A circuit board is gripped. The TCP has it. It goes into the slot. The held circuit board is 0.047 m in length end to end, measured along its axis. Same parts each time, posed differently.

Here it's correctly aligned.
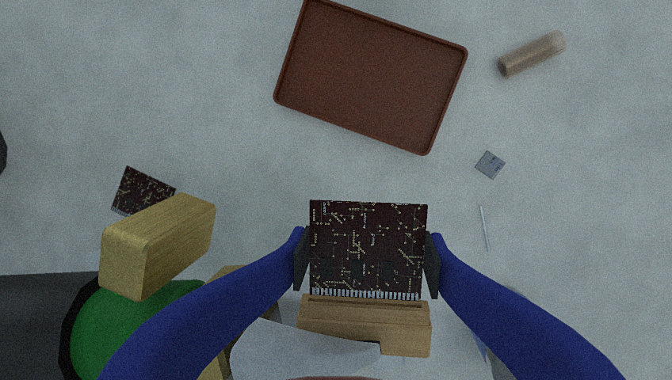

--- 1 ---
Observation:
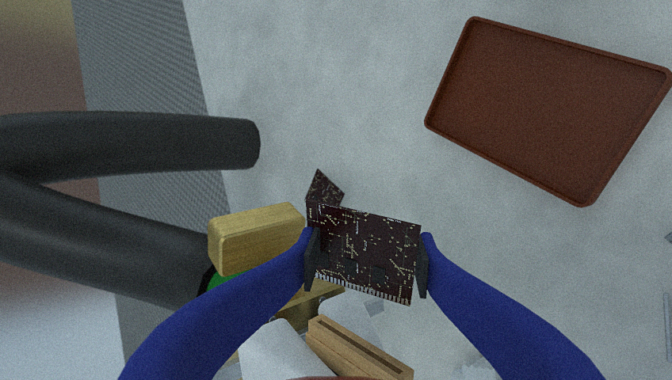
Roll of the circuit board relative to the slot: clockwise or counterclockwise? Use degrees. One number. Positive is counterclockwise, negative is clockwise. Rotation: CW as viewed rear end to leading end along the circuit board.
22
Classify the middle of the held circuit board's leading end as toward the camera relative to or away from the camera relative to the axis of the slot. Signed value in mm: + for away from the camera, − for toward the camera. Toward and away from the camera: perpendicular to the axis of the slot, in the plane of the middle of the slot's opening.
10
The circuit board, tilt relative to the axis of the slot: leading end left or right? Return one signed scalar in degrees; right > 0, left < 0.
0
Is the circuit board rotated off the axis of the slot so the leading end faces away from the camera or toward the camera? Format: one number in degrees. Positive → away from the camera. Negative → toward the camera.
16
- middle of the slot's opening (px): (356, 343)
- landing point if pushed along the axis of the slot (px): (357, 330)

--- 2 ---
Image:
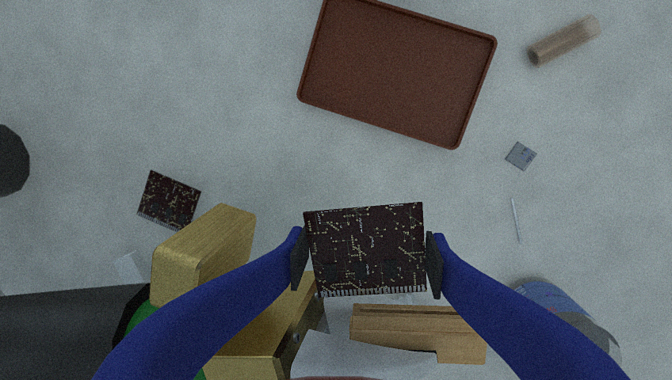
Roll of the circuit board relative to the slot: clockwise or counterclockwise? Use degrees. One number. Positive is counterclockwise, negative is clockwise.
0
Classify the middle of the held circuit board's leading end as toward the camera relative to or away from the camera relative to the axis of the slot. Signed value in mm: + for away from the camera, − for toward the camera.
4
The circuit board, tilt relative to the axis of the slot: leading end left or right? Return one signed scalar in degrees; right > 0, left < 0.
5
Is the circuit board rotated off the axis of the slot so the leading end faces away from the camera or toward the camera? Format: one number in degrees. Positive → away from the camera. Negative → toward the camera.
7
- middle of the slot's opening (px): (417, 311)
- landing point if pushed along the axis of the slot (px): (371, 303)

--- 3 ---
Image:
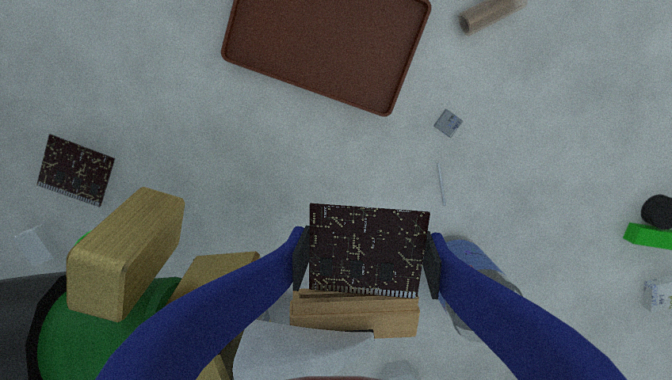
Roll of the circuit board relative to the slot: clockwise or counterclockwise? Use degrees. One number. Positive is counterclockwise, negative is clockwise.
-10
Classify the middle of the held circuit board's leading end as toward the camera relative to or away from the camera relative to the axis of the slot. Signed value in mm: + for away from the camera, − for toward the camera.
1
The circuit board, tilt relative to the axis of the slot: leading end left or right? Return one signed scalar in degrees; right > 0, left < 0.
0
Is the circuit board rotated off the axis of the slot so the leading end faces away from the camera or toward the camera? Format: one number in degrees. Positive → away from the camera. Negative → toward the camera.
0
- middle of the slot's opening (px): (355, 293)
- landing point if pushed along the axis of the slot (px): (362, 293)

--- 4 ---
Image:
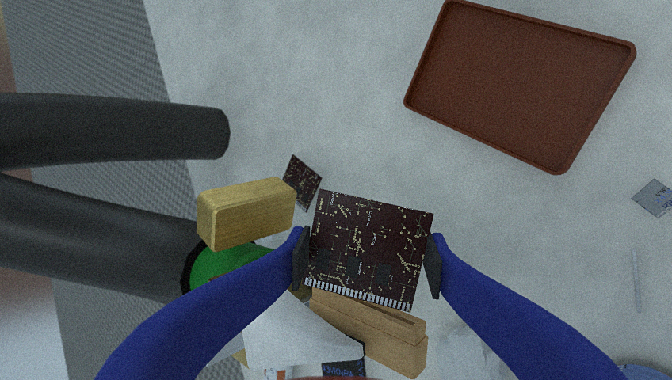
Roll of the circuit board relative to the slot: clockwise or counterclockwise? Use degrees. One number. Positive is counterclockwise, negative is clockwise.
28
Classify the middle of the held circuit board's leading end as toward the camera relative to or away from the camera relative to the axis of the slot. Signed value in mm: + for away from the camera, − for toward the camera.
-6
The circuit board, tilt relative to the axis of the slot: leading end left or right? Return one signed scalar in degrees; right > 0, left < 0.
-9
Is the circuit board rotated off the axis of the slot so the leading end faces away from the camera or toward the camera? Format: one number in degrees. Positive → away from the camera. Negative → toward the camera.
-6
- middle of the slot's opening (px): (364, 302)
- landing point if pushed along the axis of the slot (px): (354, 308)

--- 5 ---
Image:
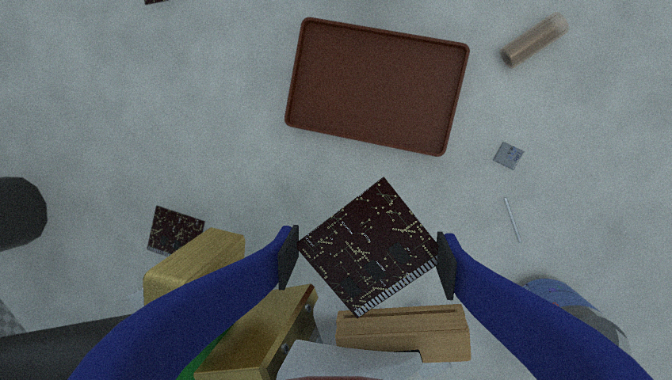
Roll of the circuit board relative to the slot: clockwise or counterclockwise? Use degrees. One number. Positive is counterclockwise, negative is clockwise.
1
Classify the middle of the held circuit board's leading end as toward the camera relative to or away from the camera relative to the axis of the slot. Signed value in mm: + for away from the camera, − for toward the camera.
-3
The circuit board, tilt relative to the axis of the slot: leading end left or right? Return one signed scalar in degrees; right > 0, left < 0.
32
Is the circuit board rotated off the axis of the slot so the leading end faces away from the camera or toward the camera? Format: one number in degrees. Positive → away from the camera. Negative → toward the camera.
-1
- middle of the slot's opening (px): (398, 313)
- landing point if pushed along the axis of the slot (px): (404, 316)

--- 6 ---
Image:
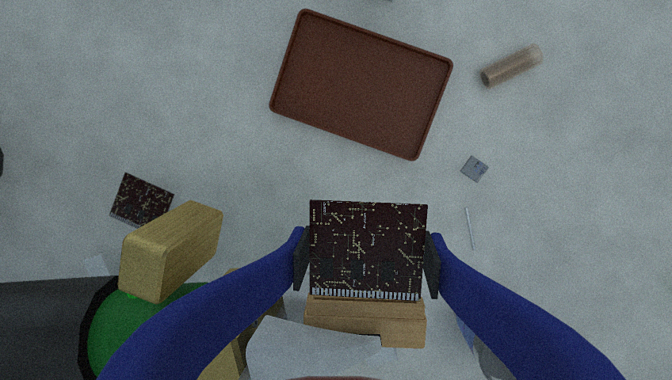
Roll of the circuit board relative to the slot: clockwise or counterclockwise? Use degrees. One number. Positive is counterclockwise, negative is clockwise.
-2
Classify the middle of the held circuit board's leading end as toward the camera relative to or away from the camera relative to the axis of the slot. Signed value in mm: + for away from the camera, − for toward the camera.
-16
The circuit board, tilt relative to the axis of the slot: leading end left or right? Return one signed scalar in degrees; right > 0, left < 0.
0
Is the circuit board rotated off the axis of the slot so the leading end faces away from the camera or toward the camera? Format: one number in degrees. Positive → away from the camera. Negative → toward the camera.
0
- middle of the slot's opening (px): (365, 299)
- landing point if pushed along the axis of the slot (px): (363, 317)
